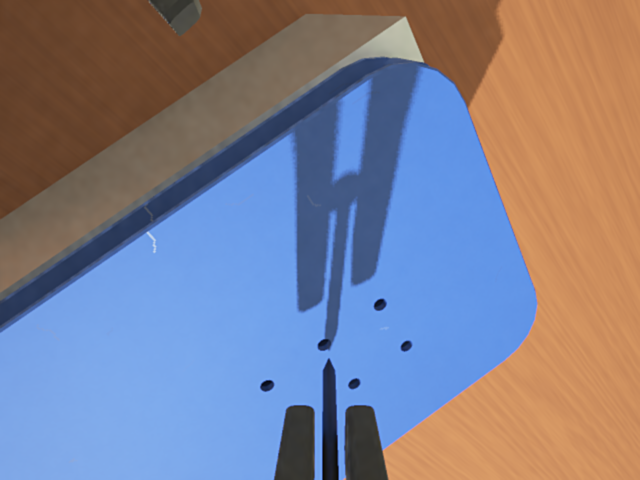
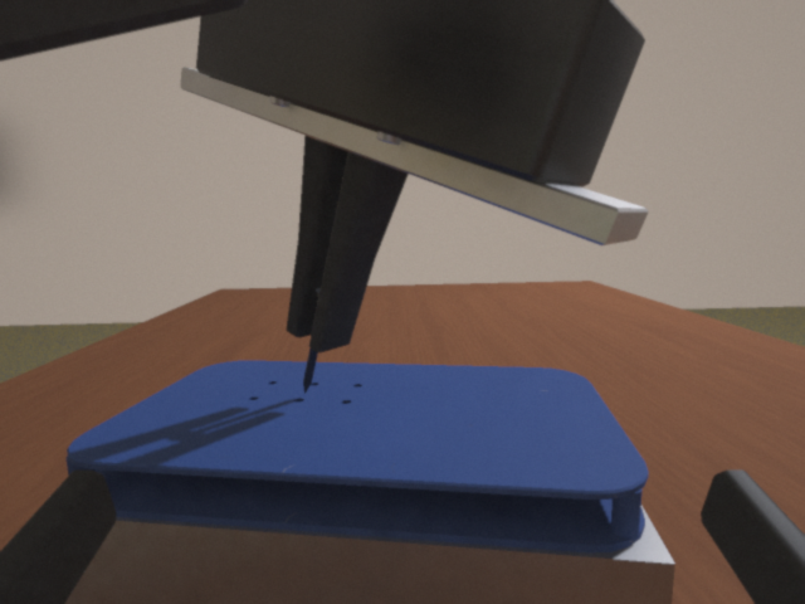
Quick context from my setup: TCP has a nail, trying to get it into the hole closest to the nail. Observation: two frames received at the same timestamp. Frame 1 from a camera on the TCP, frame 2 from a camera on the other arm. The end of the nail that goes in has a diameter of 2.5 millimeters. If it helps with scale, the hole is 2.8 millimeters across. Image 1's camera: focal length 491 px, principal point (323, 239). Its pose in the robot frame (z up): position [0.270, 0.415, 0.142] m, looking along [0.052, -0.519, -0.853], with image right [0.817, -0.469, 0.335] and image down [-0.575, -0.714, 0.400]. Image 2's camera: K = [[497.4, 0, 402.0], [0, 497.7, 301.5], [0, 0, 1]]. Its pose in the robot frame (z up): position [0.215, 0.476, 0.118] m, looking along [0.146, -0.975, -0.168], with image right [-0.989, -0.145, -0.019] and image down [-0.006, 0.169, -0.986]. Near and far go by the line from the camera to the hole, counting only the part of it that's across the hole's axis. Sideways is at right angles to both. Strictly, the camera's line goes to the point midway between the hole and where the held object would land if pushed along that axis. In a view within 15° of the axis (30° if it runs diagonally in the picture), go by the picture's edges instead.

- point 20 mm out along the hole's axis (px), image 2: (295, 329)
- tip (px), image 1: (328, 358)
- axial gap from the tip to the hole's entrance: 1.1 mm
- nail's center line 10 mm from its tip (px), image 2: (311, 362)
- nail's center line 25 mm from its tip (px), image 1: (330, 468)
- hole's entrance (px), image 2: (299, 400)
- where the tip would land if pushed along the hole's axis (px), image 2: (305, 396)

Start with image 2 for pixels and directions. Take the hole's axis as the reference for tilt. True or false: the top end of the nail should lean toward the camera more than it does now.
False

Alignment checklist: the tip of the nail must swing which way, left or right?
right

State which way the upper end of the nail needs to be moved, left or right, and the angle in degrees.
Left, 12 degrees
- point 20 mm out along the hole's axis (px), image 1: (366, 419)

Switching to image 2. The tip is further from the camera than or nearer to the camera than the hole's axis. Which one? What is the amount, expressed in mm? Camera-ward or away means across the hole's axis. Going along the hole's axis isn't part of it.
further, 2.1 mm

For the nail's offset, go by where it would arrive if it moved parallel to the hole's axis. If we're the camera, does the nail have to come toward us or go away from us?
toward us
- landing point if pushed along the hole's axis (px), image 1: (326, 355)
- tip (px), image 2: (304, 393)
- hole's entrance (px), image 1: (324, 344)
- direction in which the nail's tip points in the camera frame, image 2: [-0.25, 0.90, 0.36]
